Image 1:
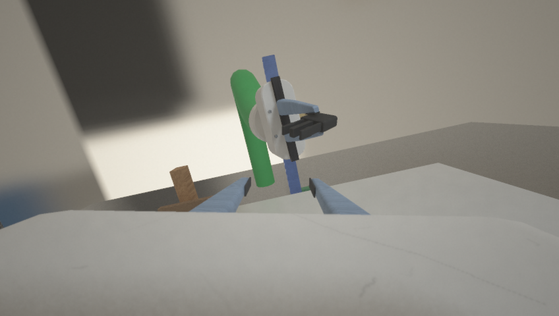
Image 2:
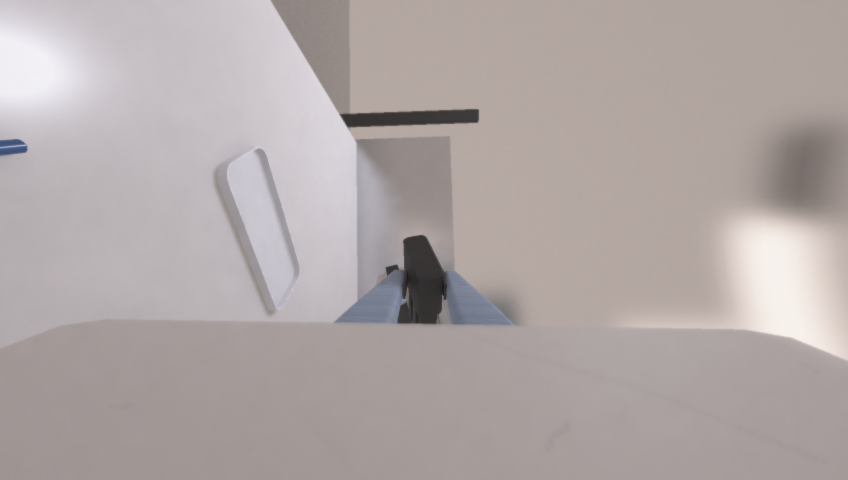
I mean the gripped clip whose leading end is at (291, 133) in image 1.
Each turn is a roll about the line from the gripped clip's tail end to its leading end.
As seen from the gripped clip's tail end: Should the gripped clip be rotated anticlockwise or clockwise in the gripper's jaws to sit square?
Clockwise
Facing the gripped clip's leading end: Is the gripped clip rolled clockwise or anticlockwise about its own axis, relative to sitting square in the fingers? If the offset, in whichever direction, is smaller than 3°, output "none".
Clockwise
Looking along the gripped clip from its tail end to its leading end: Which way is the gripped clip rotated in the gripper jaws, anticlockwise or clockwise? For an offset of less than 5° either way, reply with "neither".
Anticlockwise
